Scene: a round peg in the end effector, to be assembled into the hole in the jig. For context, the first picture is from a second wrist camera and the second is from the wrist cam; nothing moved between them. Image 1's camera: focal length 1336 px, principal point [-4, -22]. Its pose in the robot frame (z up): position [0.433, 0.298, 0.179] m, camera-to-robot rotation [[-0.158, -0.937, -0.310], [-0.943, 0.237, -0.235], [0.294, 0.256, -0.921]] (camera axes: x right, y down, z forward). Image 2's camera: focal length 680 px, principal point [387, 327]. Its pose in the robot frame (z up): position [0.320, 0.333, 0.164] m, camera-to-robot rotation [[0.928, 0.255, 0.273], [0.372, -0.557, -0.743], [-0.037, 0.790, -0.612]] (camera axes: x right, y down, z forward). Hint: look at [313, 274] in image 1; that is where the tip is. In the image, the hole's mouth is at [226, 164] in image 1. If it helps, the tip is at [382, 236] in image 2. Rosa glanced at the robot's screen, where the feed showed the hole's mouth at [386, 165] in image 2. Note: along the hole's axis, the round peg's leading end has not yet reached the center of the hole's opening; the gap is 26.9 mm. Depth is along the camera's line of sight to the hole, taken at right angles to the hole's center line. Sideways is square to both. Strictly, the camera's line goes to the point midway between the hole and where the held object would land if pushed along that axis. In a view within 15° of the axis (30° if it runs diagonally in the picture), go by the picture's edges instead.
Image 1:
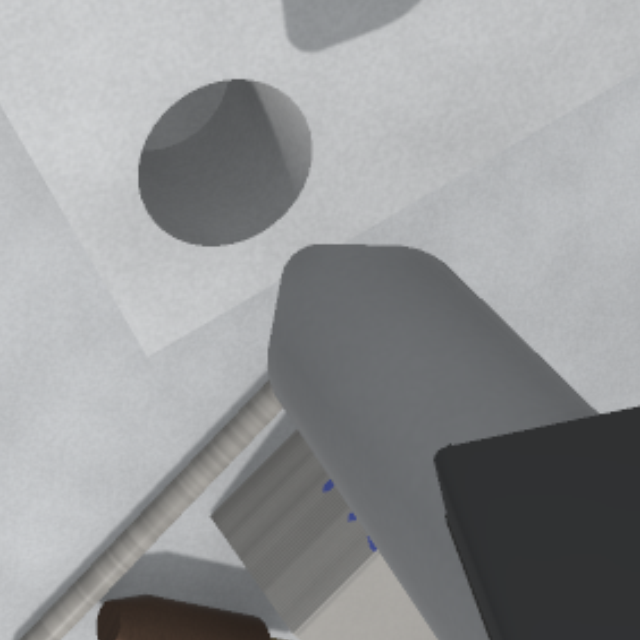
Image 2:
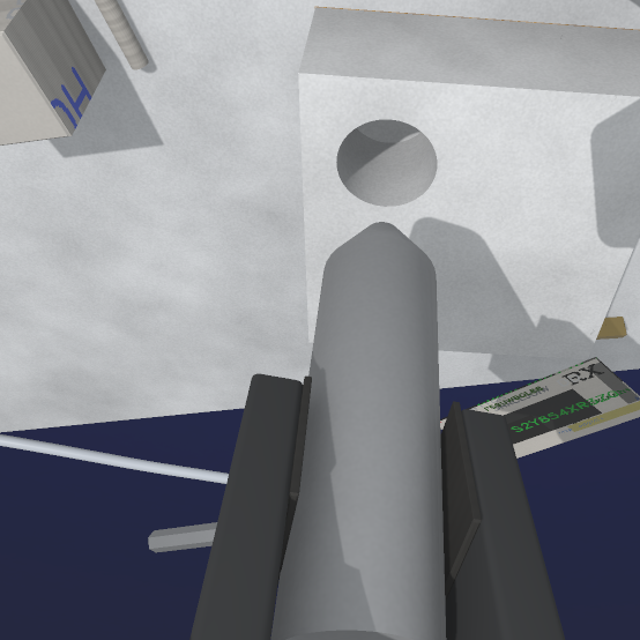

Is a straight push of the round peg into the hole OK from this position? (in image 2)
Yes. It's lined up and straight, so slide it straight in.
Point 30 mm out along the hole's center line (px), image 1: [329, 287]
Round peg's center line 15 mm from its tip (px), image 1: [378, 353]
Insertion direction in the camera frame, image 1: [-0.21, -0.31, 0.93]
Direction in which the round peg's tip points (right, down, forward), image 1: [-0.21, -0.31, 0.93]
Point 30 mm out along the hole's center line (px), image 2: [382, 248]
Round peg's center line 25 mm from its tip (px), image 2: [377, 324]
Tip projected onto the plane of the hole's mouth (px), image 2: [386, 163]
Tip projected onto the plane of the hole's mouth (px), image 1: [224, 166]
